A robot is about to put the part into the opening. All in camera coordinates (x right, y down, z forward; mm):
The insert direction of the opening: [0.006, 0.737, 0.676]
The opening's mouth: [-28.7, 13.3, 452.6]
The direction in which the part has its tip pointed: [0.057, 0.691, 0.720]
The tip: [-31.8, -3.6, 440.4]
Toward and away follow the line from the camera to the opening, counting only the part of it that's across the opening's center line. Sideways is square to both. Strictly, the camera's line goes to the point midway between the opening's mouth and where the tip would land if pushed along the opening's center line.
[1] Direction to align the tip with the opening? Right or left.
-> right

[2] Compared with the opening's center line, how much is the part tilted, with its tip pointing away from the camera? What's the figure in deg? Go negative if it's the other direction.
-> 3

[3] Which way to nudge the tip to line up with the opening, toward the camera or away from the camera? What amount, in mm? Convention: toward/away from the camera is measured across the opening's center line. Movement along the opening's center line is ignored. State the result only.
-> toward, 2.7 mm

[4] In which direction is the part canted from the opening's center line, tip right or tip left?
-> right
